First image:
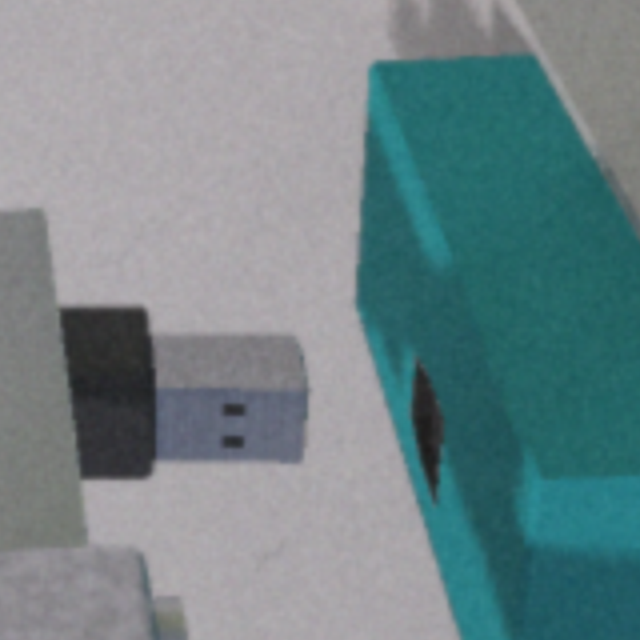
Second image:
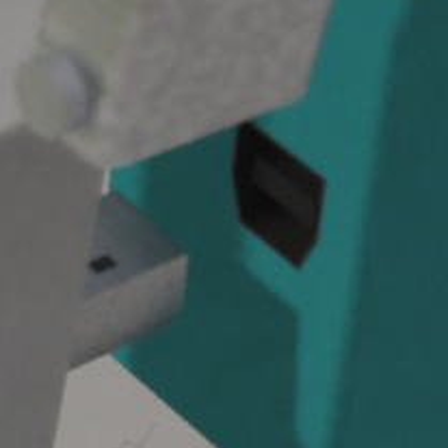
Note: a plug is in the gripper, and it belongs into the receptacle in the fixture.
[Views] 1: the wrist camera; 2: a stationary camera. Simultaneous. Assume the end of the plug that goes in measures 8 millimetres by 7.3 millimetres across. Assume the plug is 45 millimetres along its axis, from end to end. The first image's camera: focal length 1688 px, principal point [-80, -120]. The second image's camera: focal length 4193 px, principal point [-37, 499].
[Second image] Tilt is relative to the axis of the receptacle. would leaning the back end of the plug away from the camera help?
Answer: no
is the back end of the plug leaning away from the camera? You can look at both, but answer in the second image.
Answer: yes
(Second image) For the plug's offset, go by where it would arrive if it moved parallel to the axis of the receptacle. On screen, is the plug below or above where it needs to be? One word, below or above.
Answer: below
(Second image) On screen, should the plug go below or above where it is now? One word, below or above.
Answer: above
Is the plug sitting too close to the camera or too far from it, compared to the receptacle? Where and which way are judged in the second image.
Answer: Too far
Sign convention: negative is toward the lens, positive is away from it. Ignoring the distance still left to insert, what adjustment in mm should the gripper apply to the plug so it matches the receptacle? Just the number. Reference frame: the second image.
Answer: -2.9
